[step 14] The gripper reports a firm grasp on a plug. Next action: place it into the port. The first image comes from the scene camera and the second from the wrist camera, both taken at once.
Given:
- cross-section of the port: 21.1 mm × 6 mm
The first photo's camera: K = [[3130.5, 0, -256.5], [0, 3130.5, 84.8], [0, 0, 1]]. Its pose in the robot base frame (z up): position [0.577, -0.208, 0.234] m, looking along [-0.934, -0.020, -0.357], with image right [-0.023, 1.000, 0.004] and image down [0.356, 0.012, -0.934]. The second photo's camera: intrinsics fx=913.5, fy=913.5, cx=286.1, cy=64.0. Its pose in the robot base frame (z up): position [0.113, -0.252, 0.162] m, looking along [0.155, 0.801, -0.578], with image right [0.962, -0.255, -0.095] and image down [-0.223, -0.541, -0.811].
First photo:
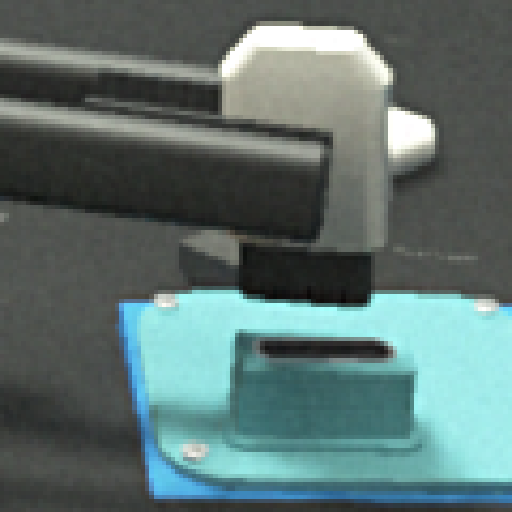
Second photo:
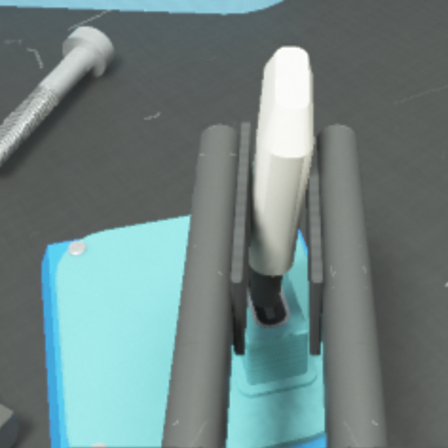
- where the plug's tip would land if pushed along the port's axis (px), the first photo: (300,348)
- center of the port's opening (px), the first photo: (325,349)
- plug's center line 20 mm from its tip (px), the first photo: (305,189)
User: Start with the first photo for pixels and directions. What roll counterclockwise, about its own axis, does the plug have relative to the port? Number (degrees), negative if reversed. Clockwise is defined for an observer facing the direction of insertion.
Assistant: -15
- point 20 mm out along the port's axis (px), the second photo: (260,212)
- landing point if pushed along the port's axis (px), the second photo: (266,299)
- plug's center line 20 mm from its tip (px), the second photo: (275,193)
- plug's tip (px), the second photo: (265,264)
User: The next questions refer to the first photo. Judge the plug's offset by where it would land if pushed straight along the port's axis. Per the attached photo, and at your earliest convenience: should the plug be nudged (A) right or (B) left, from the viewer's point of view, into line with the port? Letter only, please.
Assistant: A
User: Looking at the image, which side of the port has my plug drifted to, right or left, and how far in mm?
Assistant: Left, 4 mm
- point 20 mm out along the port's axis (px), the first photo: (336,239)
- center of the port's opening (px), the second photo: (261,284)
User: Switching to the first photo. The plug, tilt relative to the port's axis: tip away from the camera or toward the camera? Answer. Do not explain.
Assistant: away
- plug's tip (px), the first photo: (305,296)
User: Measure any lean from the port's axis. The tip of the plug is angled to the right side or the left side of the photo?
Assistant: It is angled to the right side.
